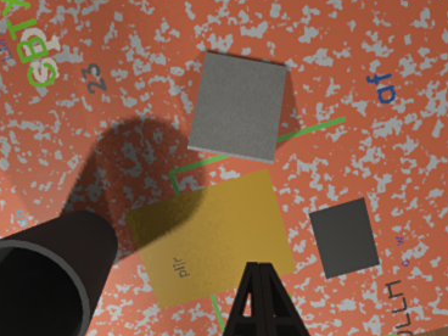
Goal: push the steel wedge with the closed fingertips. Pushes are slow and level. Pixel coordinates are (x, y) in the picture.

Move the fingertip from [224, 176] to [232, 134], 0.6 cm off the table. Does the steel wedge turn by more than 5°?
No
